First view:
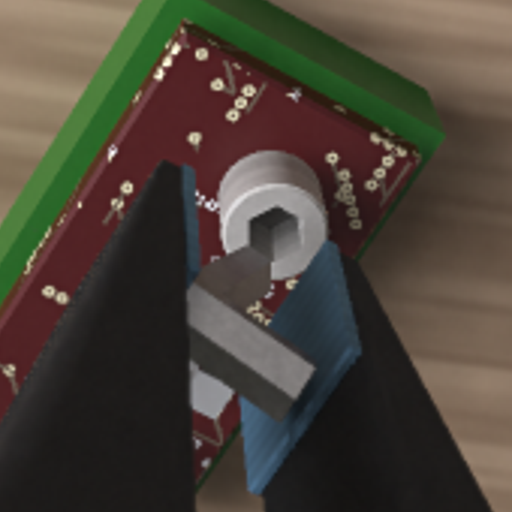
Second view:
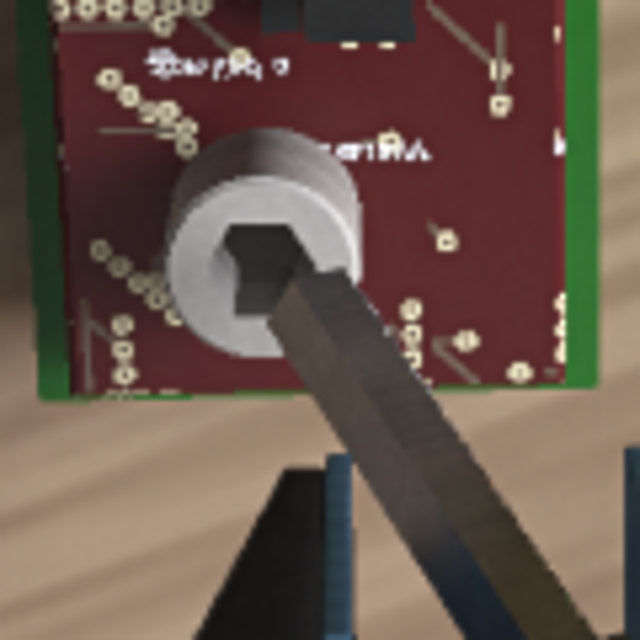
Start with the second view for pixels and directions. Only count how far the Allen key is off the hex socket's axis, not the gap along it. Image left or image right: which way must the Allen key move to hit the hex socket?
Image left
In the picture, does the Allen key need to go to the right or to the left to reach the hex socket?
It needs to go to the left.
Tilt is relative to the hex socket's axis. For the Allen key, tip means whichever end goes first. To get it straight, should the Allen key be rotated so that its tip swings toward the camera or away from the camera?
Away from the camera
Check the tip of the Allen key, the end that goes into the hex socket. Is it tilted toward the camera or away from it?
Toward the camera
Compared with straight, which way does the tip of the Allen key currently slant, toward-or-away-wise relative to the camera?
Toward the camera
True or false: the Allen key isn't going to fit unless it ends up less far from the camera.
False
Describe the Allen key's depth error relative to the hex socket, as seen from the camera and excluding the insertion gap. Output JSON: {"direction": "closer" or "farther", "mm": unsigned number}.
{"direction": "closer", "mm": 2.0}
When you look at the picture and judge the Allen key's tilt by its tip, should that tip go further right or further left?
The tip should go further right.
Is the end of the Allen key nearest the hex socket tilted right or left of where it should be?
left
